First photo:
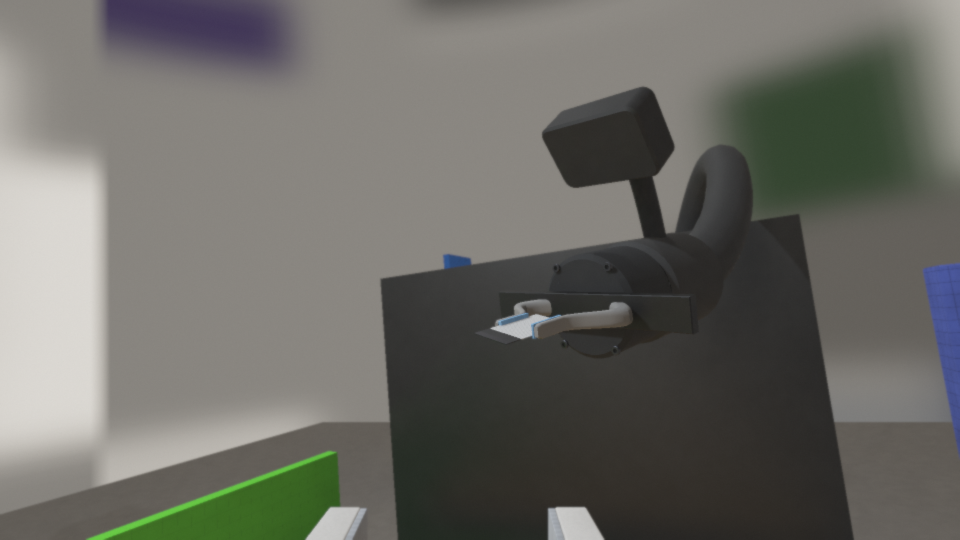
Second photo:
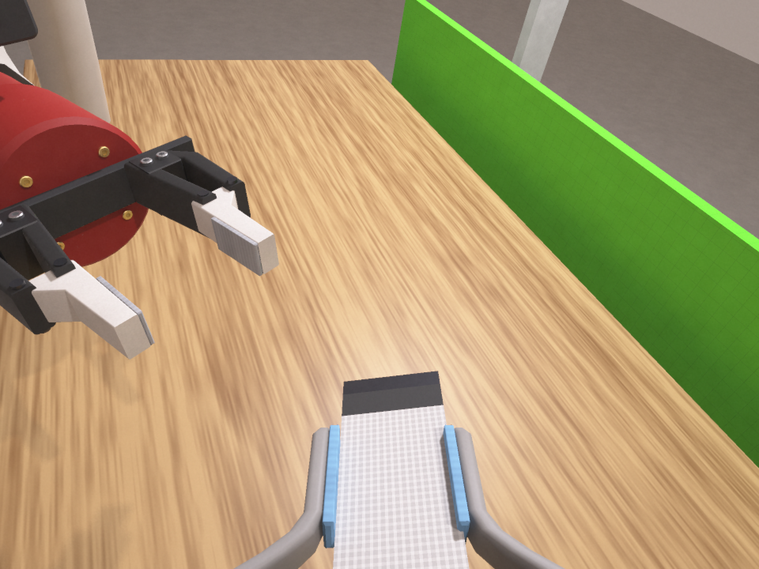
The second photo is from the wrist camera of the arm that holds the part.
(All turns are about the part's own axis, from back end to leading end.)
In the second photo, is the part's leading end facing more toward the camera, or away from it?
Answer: Away

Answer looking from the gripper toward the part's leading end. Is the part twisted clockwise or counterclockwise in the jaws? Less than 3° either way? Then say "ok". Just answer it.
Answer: Counterclockwise
